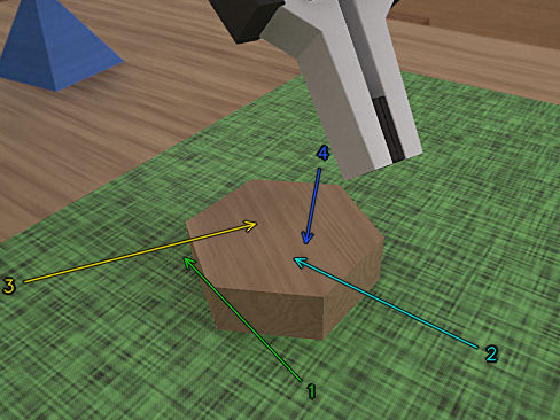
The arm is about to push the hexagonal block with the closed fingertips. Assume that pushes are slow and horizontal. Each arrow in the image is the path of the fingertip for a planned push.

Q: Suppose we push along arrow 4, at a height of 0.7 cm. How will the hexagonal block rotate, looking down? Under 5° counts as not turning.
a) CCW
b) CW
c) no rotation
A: b
